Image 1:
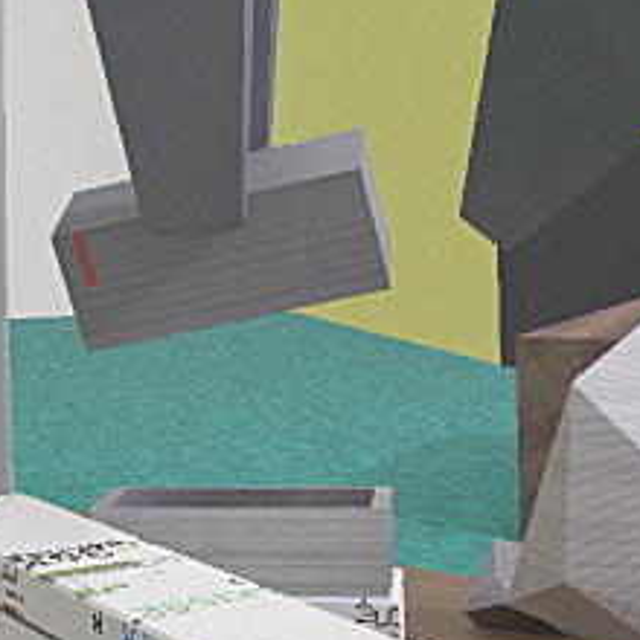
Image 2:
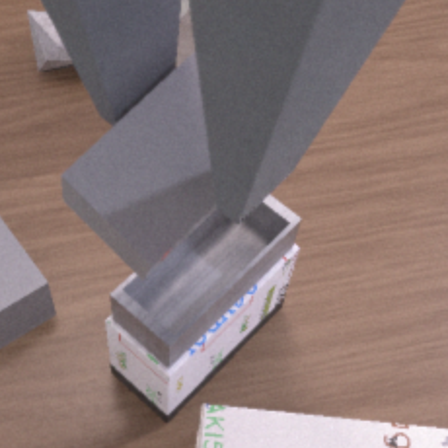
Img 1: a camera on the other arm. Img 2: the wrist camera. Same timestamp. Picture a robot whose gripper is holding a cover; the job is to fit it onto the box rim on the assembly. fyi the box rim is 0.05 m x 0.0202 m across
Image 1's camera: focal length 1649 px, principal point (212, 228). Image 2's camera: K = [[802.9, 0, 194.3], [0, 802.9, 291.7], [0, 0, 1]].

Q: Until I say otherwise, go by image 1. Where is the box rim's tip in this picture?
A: (244, 498)

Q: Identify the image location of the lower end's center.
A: (242, 295)

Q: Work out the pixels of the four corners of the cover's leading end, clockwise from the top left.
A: (108, 300), (390, 240), (391, 289), (86, 353)

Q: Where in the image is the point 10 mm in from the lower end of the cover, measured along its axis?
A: (227, 243)

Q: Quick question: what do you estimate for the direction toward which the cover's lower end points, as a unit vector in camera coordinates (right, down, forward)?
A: [0.26, 0.92, 0.31]

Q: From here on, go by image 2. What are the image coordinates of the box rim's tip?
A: (208, 255)

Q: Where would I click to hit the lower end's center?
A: (191, 156)

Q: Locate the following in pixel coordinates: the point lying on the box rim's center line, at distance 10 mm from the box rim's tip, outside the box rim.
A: (211, 234)

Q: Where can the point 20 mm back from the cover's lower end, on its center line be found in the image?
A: (205, 128)

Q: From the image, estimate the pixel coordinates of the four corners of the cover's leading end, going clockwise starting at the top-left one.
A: (63, 201), (237, 38), (311, 114), (142, 281)

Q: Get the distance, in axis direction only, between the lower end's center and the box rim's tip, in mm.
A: 34.5 mm

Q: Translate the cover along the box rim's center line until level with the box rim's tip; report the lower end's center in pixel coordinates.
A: (185, 238)

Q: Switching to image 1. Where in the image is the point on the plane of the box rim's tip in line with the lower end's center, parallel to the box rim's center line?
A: (247, 489)

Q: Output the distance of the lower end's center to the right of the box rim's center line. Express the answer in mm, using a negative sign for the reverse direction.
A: 0.5

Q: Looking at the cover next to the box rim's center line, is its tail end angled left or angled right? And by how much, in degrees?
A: left, 13 deg

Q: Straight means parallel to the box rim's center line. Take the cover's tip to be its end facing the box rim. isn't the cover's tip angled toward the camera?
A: no

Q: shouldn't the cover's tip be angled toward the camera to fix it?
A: yes

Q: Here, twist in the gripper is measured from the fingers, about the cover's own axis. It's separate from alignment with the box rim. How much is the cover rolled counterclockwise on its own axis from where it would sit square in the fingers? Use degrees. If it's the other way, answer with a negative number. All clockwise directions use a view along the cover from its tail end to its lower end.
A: -2

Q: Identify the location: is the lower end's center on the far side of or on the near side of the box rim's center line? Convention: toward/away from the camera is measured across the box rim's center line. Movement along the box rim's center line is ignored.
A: far side

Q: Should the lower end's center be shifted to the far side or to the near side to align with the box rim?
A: near side

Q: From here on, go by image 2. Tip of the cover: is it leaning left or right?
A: Left.

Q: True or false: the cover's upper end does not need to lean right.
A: true

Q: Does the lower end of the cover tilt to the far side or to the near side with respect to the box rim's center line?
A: far side

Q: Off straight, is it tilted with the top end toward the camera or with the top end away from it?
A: Top toward
